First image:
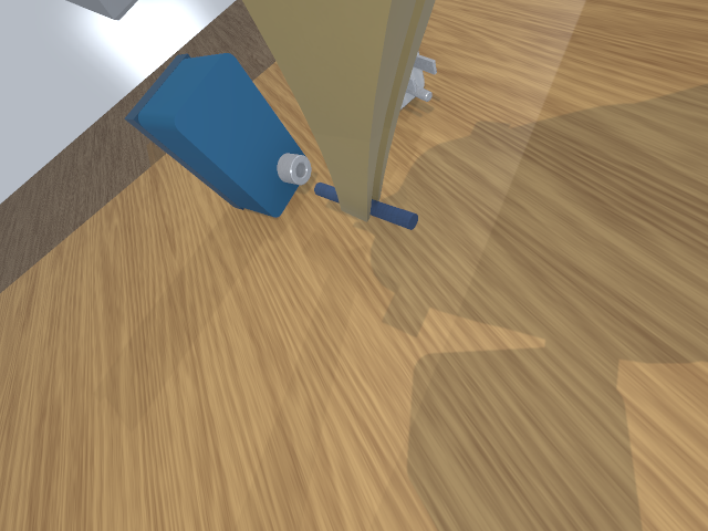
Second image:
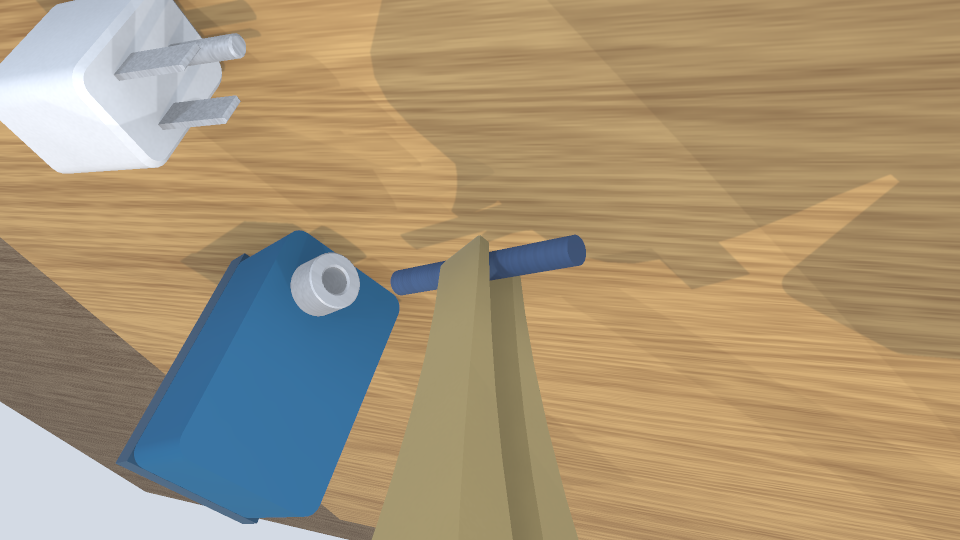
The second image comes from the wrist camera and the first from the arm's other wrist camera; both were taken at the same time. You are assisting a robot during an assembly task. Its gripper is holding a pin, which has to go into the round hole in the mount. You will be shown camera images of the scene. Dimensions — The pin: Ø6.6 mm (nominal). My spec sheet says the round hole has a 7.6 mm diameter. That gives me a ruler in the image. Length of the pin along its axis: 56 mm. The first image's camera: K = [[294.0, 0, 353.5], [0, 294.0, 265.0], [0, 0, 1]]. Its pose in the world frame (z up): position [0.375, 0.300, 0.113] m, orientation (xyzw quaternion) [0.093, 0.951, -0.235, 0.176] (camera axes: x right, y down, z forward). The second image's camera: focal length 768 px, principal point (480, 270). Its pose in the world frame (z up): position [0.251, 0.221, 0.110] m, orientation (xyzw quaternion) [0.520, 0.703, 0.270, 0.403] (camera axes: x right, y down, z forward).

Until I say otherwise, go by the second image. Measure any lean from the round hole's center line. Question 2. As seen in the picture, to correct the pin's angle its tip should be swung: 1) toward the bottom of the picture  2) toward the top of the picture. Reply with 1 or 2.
1
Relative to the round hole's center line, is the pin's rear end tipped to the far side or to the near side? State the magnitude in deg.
Far side, 2°
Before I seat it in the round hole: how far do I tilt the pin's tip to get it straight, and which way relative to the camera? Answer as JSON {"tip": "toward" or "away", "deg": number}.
{"tip": "away", "deg": 2}
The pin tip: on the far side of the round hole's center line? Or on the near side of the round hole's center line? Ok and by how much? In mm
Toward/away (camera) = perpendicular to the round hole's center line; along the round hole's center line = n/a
Far side, 5.3 mm
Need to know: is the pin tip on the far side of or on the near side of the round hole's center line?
Far side
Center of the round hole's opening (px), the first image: (301, 170)
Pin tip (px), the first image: (319, 188)
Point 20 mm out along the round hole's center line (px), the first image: (329, 175)
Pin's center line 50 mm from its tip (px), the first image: (400, 217)
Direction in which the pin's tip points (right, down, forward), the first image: [-0.72, -0.38, 0.58]
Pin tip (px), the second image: (400, 282)
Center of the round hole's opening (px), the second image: (335, 279)
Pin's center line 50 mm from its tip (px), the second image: (552, 254)
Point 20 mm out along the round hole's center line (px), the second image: (377, 261)
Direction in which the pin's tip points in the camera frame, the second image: [-0.73, 0.13, 0.67]
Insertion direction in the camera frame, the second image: [-0.65, 0.24, 0.72]
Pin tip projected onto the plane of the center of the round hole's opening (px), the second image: (361, 298)
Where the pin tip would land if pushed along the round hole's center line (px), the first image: (293, 183)
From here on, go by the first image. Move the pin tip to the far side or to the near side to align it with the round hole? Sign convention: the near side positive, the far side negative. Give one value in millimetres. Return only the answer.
-5.0
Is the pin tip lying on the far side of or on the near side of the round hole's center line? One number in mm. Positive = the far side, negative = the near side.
-5.0
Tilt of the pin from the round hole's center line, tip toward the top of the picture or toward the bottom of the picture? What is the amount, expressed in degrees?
Up, 5°
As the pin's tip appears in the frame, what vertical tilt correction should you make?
Tip tilted down
